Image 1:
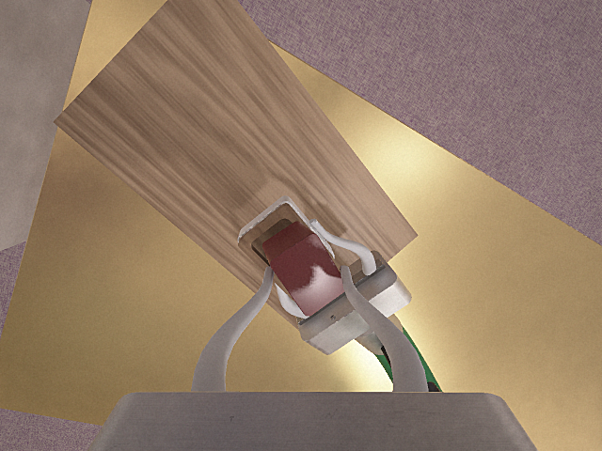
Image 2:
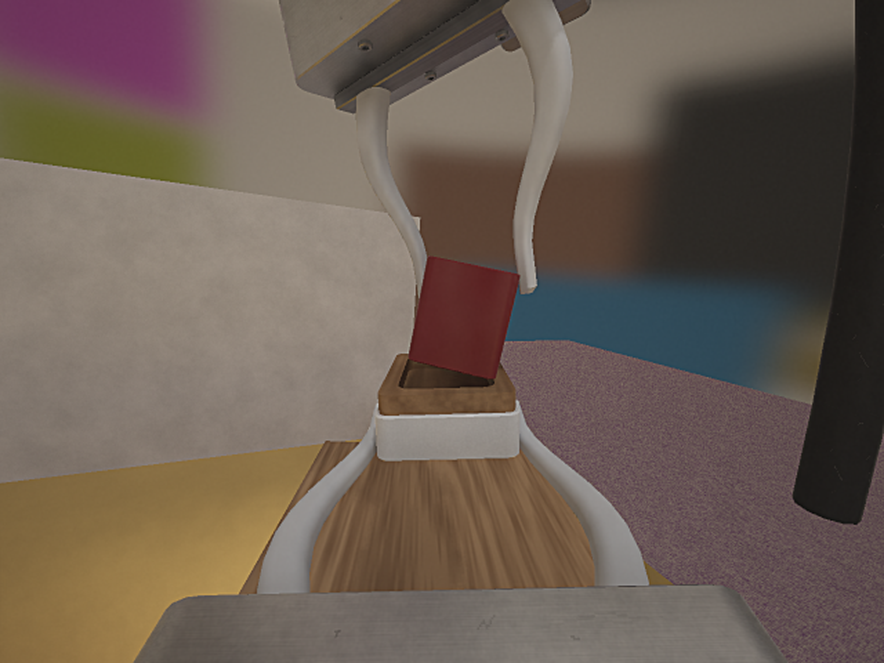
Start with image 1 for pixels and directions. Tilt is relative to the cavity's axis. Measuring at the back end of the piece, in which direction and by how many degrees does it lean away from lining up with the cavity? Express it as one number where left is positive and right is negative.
-11.0°
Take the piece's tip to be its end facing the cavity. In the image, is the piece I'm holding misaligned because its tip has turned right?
No
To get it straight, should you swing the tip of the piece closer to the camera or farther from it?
closer
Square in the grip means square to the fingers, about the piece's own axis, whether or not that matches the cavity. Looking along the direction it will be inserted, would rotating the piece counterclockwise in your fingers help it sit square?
No
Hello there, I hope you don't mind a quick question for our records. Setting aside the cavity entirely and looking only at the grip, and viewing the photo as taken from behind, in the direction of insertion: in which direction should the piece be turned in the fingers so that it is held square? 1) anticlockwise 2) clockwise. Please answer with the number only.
2
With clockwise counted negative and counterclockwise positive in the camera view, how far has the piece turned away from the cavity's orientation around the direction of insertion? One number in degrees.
-8.6°
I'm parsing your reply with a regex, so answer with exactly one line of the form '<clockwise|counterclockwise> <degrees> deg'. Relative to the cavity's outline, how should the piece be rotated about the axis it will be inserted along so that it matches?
counterclockwise 8.6 deg
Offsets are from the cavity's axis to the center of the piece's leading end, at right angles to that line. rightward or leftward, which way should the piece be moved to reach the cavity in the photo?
leftward
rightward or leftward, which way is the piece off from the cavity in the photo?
rightward
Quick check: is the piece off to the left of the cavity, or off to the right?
It's off to the right.
